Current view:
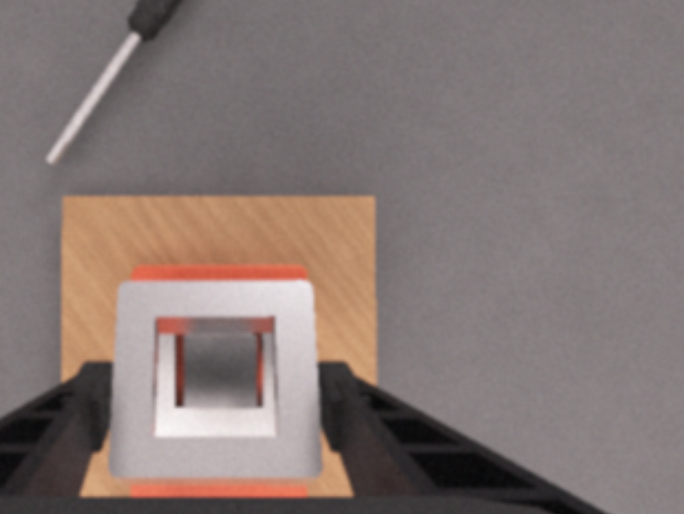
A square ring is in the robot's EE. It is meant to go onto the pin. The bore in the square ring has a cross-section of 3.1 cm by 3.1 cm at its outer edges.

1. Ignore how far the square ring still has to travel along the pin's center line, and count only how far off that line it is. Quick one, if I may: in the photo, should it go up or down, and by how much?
Up, 2.3 mm

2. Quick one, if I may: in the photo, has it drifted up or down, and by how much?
Down, 2.3 mm

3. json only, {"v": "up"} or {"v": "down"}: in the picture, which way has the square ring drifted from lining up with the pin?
{"v": "down"}

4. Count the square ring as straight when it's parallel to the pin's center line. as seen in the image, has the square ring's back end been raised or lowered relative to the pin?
it's been raised.

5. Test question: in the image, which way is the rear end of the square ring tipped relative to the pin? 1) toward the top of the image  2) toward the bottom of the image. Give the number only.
1

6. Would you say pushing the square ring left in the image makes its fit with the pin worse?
Yes

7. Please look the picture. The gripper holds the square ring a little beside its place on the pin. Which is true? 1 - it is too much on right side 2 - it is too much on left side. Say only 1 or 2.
2

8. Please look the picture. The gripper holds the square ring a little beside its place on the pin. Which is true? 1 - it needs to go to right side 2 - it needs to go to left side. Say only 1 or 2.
1
